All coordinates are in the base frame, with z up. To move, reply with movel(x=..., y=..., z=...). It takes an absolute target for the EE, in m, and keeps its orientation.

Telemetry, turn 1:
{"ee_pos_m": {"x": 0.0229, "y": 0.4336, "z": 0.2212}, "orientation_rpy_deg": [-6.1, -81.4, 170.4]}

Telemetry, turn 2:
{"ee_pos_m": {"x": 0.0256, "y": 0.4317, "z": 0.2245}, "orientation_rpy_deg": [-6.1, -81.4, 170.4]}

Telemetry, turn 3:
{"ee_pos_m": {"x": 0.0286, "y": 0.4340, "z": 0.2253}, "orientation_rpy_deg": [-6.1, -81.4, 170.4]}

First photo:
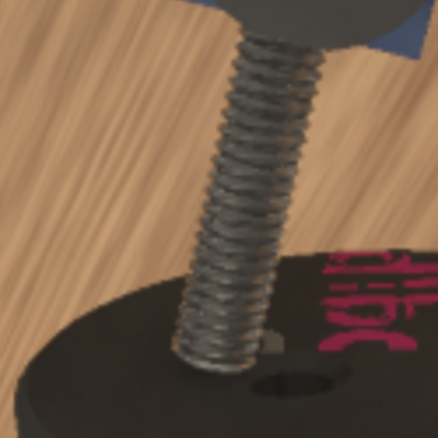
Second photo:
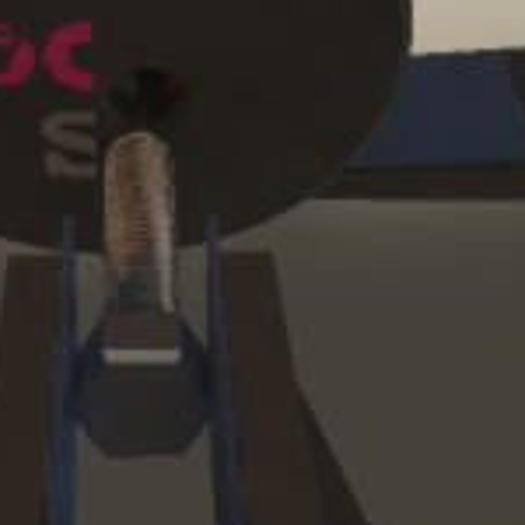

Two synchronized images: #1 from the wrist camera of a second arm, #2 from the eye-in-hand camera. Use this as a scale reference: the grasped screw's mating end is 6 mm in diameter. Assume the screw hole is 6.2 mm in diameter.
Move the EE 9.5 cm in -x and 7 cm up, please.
movel(x=-0.0664, y=0.4340, z=0.2953)
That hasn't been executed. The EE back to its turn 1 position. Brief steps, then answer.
Now at {"x": 0.0286, "y": 0.4340, "z": 0.2253}
Move by {"x": -0.0057, "y": -0.0004, "z": -0.0041}
x: 0.0286 - 0.0057 = 0.0229
y: 0.4340 - 0.0004 = 0.4336
z: 0.2253 - 0.0041 = 0.2212
So: movel(x=0.0229, y=0.4336, z=0.2212)
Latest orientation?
[-6.1, -81.4, 170.4]
